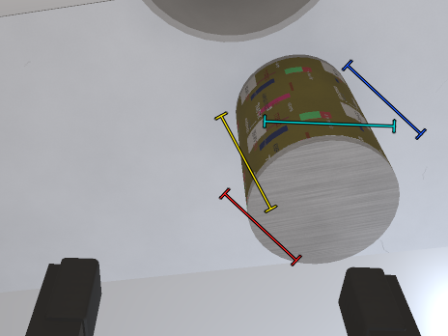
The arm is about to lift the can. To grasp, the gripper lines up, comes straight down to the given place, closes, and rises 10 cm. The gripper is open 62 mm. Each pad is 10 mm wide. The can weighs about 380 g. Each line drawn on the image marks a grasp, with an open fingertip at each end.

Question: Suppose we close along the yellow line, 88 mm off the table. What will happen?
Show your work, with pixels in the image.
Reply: Open fingertips: (221, 115) and (270, 208)
Way in: a finger hits the can at (265, 239).
Answer: A finger hits the can on the way in.
